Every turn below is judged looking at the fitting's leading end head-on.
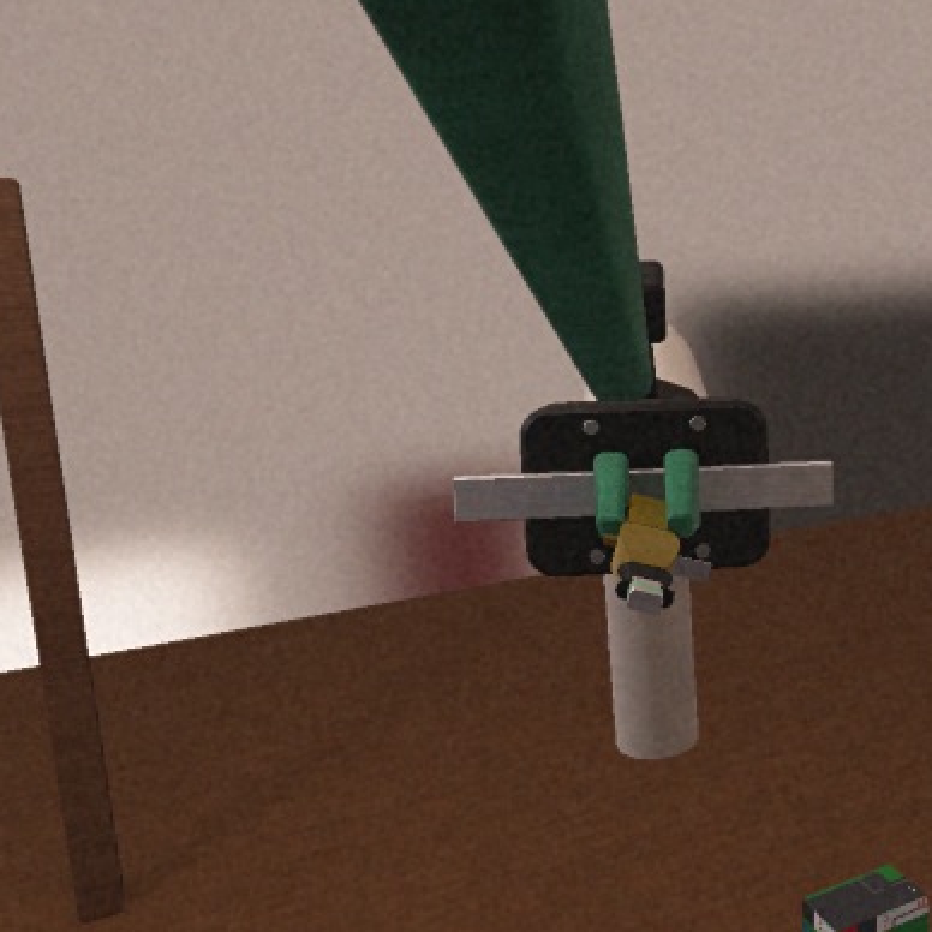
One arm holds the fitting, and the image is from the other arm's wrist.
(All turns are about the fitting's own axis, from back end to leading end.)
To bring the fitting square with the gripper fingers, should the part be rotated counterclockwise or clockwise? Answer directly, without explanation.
counterclockwise
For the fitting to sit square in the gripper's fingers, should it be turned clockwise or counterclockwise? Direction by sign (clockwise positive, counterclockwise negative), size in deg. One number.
-16.7
